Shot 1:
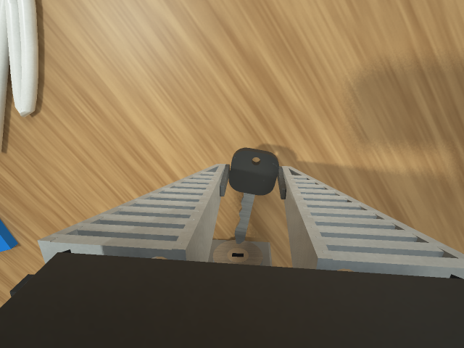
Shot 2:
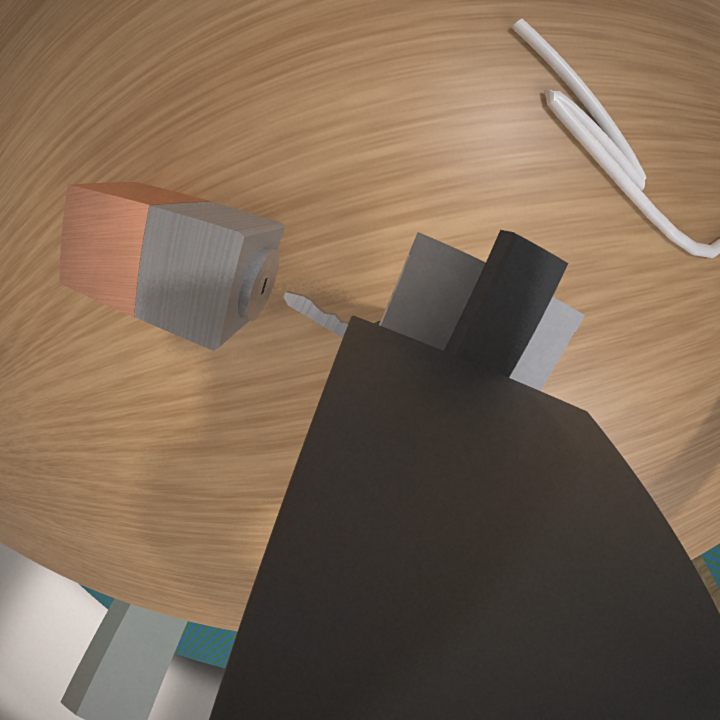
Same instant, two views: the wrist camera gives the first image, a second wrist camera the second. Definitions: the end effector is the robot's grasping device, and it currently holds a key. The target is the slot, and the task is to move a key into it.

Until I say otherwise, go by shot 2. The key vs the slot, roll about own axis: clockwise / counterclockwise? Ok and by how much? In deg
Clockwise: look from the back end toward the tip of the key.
Can't tell exactly from this view: probably between 6° clockwise and 23° counterclockwise. A closer look or another angle would help.

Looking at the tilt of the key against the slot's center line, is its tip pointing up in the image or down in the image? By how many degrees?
Up, 10°

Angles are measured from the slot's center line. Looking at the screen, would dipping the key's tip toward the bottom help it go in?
Yes

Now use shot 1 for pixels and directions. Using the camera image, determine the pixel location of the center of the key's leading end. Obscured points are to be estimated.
(238, 242)

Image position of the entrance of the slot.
(237, 255)

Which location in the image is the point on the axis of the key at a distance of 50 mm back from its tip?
(255, 160)

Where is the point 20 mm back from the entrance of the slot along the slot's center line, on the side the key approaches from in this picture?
(238, 225)

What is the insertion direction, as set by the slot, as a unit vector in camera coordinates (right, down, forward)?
[-0.01, 0.92, 0.40]

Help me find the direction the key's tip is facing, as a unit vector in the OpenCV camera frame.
[-0.15, 0.87, 0.47]

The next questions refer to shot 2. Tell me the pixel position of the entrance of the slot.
(264, 286)

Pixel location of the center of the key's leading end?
(285, 293)

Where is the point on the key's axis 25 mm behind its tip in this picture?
(343, 327)

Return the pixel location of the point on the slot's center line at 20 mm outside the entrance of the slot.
(313, 304)

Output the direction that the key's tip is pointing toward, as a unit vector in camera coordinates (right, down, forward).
[-0.86, -0.51, -0.05]

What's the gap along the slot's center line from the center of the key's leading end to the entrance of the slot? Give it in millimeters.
8.7 mm

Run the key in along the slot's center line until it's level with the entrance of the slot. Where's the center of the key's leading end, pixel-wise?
(264, 285)

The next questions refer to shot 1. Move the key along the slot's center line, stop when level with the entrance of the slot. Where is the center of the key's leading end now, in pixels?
(237, 254)

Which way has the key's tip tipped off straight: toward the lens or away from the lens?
Away from the lens, by 5°.

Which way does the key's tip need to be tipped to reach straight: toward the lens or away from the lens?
Toward the lens, by 5°.
